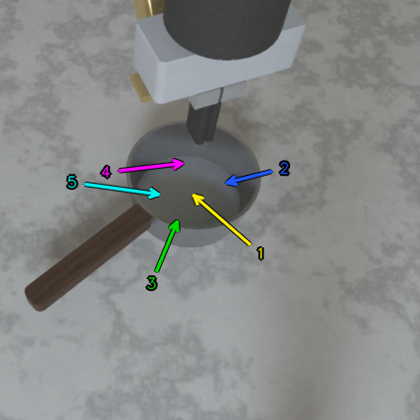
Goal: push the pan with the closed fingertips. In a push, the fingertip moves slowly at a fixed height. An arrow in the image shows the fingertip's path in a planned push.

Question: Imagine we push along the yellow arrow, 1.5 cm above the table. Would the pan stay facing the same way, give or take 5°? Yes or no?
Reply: No
